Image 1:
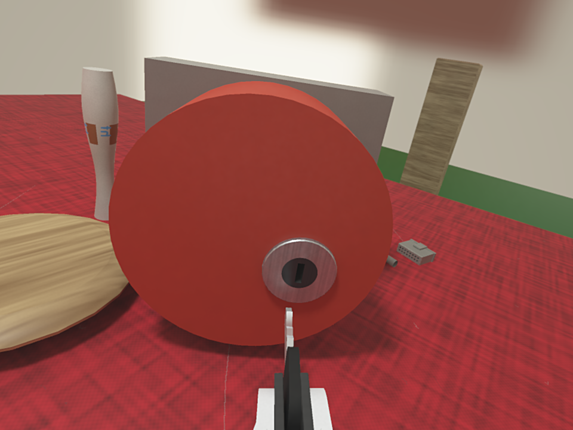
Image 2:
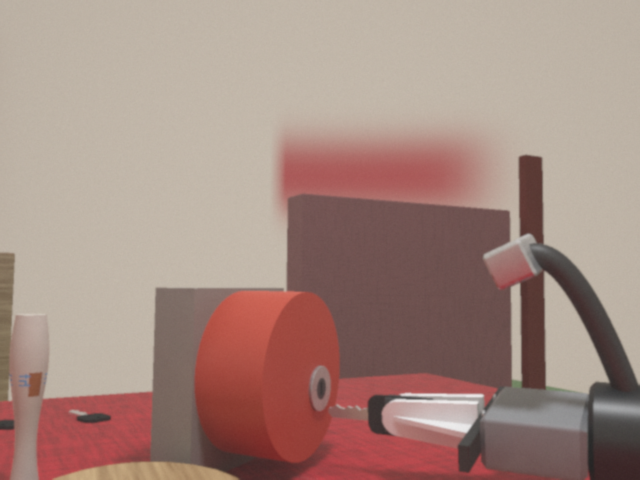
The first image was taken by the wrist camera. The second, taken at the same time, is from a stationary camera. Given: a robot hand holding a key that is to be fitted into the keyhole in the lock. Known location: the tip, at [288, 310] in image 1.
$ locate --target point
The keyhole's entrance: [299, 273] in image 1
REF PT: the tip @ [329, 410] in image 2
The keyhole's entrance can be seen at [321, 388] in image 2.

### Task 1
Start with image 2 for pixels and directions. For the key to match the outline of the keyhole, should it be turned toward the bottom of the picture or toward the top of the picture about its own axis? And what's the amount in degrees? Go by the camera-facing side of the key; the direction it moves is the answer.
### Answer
3 degrees up
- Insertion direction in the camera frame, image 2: [-0.89, 0.02, 0.45]
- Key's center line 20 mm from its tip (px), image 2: [355, 412]
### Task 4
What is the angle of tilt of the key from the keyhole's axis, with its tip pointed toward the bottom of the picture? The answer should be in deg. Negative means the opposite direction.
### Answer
+1
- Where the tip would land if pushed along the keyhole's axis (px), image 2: [319, 409]
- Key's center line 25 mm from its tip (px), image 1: [289, 357]
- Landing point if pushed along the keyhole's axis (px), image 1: [287, 298]
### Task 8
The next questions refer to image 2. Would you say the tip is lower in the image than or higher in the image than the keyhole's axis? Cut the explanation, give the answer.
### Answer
Lower
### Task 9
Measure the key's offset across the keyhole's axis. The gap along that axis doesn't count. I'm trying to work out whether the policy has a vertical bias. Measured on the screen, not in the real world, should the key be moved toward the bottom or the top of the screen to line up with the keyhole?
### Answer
Top
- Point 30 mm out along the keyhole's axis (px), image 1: [304, 324]
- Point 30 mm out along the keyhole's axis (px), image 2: [361, 392]
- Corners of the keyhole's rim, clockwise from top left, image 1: [298, 263], [304, 263], [301, 283], [294, 282]
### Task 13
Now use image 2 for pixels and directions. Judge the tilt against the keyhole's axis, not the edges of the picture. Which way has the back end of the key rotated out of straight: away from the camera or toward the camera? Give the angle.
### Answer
Toward the camera, 2°
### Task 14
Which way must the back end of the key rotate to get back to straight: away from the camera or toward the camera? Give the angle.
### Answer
Away from the camera, 2°
